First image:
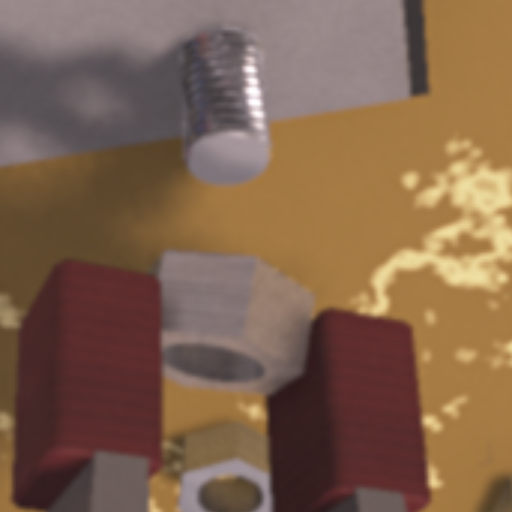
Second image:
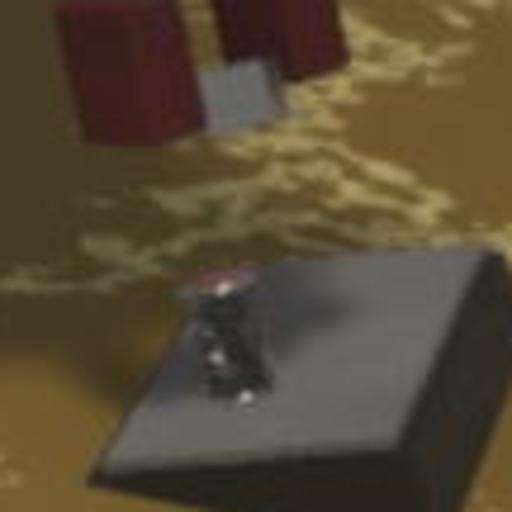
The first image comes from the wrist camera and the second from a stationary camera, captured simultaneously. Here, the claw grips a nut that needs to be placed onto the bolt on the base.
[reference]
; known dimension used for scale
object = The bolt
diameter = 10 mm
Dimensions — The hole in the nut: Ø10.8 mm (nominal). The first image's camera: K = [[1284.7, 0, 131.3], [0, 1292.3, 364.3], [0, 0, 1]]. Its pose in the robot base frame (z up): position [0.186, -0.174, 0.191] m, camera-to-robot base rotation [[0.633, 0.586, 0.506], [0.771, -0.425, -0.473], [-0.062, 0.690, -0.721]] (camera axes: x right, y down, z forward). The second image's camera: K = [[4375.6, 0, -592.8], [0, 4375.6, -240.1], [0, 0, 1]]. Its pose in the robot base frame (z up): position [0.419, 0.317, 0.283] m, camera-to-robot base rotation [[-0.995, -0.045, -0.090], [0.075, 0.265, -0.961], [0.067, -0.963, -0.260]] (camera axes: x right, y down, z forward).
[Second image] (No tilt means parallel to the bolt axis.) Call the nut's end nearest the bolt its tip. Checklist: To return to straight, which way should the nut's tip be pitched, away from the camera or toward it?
The tip should be pitched 15° away from the camera.
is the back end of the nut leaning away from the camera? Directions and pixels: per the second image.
yes
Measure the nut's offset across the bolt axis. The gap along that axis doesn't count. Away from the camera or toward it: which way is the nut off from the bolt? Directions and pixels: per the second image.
toward
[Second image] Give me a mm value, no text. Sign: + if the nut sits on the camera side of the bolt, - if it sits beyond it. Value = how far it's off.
1.1
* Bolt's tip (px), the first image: (227, 161)
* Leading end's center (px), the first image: (225, 285)
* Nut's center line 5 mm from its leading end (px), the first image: (217, 331)
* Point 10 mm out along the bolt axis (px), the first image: (232, 234)
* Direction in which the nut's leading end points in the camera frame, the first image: [0.19, -0.93, 0.31]
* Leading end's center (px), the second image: (228, 133)
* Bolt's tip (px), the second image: (218, 278)
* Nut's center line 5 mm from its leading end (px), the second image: (218, 97)
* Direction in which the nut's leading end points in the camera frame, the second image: [0.24, 0.96, -0.12]
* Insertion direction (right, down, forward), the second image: [0.22, 0.96, 0.14]
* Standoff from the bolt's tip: 19.8 mm
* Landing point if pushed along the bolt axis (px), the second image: (257, 274)
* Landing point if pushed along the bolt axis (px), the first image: (217, 132)
